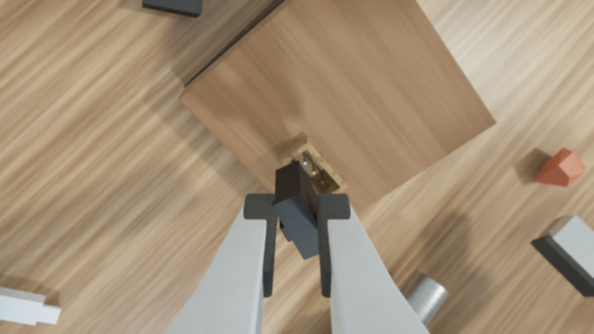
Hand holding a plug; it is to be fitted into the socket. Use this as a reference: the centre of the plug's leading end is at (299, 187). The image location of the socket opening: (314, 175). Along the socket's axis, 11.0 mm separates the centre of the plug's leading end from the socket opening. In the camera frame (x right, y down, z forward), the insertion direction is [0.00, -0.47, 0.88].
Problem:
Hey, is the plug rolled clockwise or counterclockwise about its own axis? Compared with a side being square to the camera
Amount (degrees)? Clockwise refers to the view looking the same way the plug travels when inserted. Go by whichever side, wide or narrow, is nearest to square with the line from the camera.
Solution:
22 deg counterclockwise
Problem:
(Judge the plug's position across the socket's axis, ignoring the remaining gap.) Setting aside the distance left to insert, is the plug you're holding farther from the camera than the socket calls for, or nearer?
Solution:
Nearer
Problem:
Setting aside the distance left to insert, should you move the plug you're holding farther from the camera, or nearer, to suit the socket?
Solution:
Farther
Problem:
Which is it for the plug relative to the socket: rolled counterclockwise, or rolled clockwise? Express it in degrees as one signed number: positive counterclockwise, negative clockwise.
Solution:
-14
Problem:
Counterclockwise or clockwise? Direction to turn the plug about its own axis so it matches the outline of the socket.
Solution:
counterclockwise
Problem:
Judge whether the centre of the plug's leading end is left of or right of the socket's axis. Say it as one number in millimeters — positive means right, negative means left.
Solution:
-4.1
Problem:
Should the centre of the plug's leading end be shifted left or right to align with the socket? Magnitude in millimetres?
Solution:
4.1 mm right
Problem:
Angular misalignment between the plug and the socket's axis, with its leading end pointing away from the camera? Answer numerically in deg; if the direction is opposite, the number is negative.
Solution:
2
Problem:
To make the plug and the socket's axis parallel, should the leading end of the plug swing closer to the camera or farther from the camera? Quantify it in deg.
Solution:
2 deg closer
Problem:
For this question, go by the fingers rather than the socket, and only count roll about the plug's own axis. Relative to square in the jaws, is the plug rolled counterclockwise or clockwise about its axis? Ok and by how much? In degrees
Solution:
25 deg counterclockwise
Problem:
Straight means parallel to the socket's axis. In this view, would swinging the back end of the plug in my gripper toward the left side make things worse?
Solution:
No
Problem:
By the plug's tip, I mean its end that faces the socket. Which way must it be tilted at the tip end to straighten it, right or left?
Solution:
right
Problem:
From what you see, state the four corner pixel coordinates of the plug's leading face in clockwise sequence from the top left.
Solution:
(275, 169), (298, 159), (322, 205), (300, 214)
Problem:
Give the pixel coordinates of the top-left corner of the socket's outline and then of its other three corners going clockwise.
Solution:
(286, 163), (306, 149), (340, 187), (321, 200)
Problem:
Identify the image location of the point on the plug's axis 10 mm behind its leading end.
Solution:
(301, 207)
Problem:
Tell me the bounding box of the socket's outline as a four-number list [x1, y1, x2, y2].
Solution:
[286, 149, 340, 200]
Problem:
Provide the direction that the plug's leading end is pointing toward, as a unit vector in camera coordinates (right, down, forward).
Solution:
[-0.03, -0.45, 0.89]
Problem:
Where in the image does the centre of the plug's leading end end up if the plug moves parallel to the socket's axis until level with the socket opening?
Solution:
(299, 168)
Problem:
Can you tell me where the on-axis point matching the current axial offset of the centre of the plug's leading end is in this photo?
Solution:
(315, 195)
